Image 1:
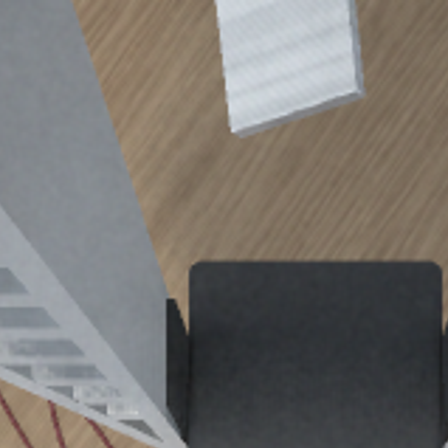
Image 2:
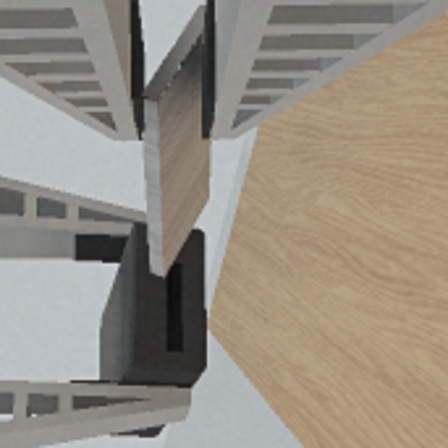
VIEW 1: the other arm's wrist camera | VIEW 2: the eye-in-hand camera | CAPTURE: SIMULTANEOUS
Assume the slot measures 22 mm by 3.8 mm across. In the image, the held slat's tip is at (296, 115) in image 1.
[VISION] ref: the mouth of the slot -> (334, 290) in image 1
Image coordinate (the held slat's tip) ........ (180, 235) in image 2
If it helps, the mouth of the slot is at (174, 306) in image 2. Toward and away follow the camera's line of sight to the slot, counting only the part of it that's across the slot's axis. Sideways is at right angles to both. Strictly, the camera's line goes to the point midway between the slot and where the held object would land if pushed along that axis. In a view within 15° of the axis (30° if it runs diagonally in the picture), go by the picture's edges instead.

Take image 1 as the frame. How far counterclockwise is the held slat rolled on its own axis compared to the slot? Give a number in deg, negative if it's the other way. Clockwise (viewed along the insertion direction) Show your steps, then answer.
Across its tip, its midline runs from (236, 135) to (361, 94)
Matched to the slot, that would run from (226, 123) to (367, 107)
So it's rolled about 27° clockwise
So: -27

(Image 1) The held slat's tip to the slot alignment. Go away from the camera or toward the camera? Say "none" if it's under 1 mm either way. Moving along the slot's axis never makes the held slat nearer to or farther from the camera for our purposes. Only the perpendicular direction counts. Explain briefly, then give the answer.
Image 1: tip at (296, 115), slot at (334, 290)
Image 2: tip at (180, 235), slot at (174, 306)
Let g be the gap along the axis, d the offset away from image 1's camera, and s the offset to the right in image 1
s ≈ -5.6 mm
In image 1 it looks 24.7 mm out along the axis: 0.9 g - 0.43 d - 0.01 s = 24.7
In image 2 it looks -5.7 mm across the axis (right is positive): 0.9 d + 0.43 s = -5.7
Solving: g = 25.6 mm, d = -3.7 mm
So: Away

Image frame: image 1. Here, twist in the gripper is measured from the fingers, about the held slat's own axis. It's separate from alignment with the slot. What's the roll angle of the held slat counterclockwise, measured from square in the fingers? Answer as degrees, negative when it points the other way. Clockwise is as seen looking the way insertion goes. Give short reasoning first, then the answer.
Across its tip, its midline runs from (236, 135) to (361, 94)
Square in the fingers, that would run from (226, 123) to (367, 107)
So it's rolled about 27° clockwise
So: -27

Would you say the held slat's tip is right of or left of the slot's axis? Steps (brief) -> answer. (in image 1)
Tip at (296, 115), slot at (334, 290)
Gap along the axis ≈ 25.5 mm
Pushed straight in, it lands at (296, 279)
Its miss has a component of 37.8 px left
Scale that way ≈ 6.7 px/mm
Offset = 37.8 / 6.7 = 5.6 mm
So: Left

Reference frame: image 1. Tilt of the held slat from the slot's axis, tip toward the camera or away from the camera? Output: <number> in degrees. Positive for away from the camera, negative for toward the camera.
11

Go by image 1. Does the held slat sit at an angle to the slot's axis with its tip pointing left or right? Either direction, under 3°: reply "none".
Right

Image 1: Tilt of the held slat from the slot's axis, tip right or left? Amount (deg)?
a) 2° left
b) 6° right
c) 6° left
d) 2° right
b
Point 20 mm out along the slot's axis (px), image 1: (333, 164)
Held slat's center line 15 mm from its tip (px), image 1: (285, 10)
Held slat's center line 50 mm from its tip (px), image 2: (179, 67)
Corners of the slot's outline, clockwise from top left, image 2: (166, 262), (182, 263), (182, 352), (166, 351)
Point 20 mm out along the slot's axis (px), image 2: (192, 272)
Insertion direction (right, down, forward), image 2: [-0.19, 0.32, 0.93]
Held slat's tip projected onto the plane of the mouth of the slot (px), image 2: (158, 282)

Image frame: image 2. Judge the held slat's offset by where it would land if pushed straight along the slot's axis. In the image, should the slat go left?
No

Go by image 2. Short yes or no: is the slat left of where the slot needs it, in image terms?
Yes

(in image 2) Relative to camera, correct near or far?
Near

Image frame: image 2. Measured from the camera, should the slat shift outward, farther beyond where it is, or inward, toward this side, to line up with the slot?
Inward
